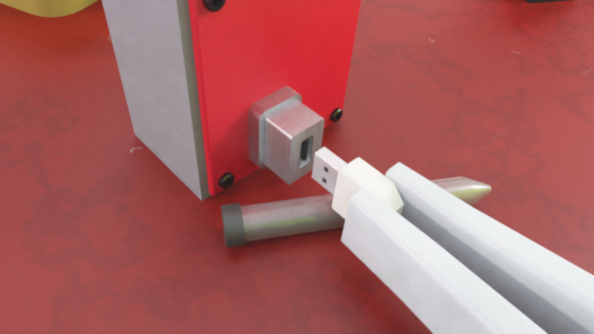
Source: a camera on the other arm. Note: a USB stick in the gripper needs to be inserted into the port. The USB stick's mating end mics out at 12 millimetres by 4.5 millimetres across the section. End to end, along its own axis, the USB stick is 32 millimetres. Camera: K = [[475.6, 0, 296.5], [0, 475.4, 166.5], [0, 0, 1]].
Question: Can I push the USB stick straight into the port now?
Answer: Yes. It's lined up and straight, so guide it straight in.
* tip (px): (317, 162)
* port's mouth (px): (306, 152)
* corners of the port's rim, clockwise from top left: (301, 142), (312, 135), (309, 162), (299, 169)
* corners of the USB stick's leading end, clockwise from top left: (314, 152), (324, 146), (320, 171), (311, 177)
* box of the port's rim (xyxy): [299, 135, 312, 169]
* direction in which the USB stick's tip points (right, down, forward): [-0.69, -0.55, 0.47]
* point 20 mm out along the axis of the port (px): (349, 186)
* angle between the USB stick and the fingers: 0.5°
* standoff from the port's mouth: 5.6 mm
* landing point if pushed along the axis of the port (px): (305, 153)
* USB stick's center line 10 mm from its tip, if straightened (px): (339, 179)
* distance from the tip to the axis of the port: 0.2 mm
